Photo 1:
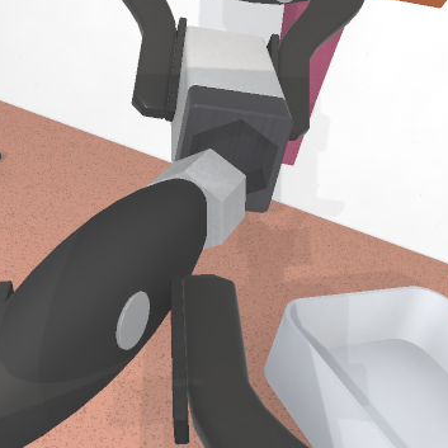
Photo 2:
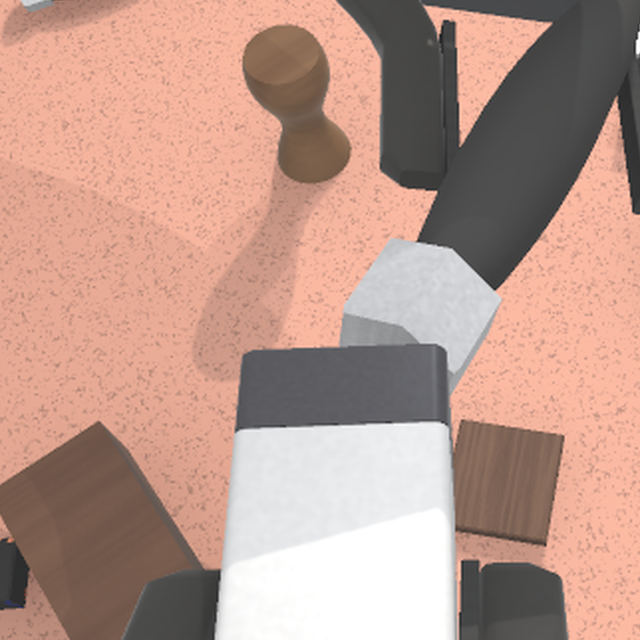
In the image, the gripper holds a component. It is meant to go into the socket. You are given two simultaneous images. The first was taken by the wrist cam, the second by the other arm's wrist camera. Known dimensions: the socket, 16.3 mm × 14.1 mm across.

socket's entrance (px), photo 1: (230, 162)
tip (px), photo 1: (211, 187)
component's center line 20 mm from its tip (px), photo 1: (149, 249)
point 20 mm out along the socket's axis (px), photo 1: (243, 236)
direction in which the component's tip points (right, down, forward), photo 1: [0.47, -0.37, 0.80]
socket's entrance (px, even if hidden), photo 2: (355, 401)
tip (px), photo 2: (394, 359)
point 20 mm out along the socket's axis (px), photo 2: (360, 226)
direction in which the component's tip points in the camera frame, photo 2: [-0.44, 0.76, -0.48]
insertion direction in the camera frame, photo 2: [0.05, 0.85, -0.52]
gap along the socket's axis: 5 mm
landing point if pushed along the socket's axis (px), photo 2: (393, 409)
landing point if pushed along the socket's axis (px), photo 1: (209, 168)
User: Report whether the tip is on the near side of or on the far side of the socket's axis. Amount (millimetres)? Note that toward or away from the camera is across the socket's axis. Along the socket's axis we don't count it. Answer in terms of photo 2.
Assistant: far side, 1 mm
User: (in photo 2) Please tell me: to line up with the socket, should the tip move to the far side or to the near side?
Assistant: near side
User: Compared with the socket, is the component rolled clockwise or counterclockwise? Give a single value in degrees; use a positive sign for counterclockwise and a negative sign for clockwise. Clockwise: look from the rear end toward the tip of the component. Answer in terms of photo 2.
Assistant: 11.9
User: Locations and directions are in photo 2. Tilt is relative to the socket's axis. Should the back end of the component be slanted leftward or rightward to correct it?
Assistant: It should be slanted leftward.
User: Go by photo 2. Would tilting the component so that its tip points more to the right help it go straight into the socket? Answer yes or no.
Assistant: yes
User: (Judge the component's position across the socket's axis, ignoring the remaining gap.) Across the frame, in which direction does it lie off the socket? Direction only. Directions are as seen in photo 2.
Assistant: right
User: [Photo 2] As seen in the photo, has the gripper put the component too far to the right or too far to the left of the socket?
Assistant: It has put it too far to the right.
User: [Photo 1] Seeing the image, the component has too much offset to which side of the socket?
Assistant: The left
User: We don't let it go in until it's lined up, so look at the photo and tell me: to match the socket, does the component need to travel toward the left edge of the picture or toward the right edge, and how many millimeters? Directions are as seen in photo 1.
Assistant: Toward the right edge, 4 mm
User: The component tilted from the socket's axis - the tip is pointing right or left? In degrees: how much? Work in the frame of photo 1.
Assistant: right, 27.5°
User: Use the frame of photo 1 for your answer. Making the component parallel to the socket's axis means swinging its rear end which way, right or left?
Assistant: right
